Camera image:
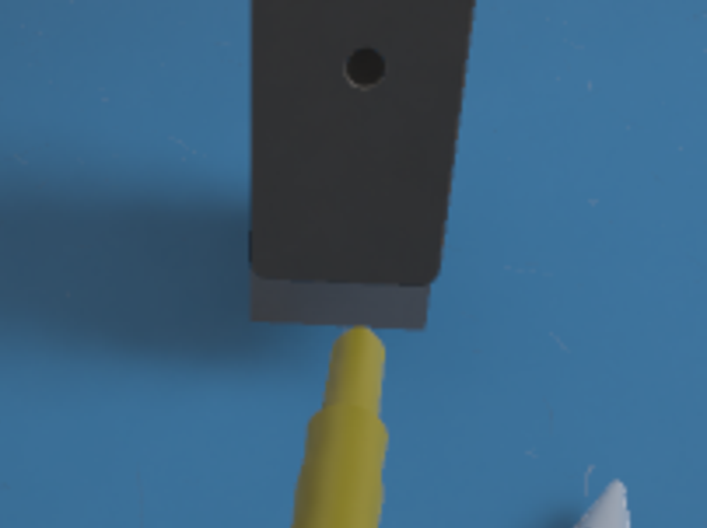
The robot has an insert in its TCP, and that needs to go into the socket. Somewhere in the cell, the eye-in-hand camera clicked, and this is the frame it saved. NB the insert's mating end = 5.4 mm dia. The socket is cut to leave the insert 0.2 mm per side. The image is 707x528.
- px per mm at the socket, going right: 6.7

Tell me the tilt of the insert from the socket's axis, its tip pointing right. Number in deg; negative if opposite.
5

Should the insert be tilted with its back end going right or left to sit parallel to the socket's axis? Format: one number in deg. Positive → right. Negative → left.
5
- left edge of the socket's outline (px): (345, 69)
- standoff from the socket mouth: 61.1 mm
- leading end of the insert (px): (360, 337)
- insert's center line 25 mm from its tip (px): (336, 507)

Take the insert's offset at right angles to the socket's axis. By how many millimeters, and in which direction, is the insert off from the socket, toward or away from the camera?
7.1 mm away from the camera

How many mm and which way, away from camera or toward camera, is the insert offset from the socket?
7.1 mm away from the camera.
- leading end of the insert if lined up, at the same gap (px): (372, 278)
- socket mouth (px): (365, 68)
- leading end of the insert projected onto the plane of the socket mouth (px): (357, 113)
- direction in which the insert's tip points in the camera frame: [0.18, -0.56, 0.81]
